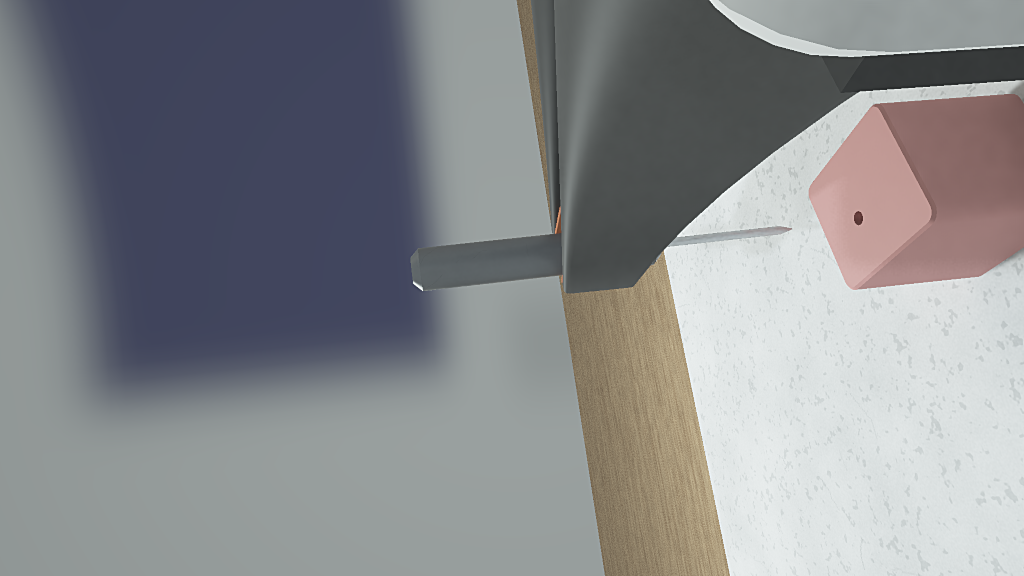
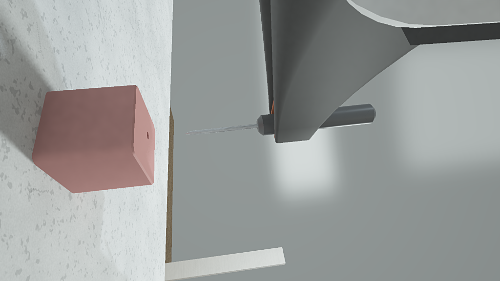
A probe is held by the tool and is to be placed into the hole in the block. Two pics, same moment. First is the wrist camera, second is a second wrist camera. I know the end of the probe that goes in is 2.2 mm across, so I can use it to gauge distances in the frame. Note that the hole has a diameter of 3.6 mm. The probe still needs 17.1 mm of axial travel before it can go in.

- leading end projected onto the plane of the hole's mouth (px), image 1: [854, 222]
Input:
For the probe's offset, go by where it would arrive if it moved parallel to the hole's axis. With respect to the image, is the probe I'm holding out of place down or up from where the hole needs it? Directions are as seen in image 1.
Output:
down
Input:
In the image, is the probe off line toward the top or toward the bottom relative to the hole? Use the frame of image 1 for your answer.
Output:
Toward the bottom
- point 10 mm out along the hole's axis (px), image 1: [821, 221]
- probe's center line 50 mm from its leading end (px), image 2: [286, 122]
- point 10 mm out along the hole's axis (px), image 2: [169, 133]
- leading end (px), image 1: [792, 228]
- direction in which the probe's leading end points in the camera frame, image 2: [-0.99, 0.11, -0.12]
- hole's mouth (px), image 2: [147, 135]
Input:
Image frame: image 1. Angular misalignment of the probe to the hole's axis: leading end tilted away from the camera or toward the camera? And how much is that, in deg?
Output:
0 deg
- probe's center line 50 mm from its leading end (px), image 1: [600, 249]
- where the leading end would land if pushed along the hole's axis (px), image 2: [148, 137]
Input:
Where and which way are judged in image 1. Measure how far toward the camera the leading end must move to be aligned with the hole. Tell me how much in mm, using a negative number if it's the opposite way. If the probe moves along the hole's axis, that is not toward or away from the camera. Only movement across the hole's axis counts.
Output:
1.5
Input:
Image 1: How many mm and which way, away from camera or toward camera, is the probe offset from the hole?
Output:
1.5 mm away from the camera.
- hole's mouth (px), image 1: [858, 218]
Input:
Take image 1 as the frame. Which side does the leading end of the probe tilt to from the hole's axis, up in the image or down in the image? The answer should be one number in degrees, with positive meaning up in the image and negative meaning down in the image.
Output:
1
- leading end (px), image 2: [185, 133]
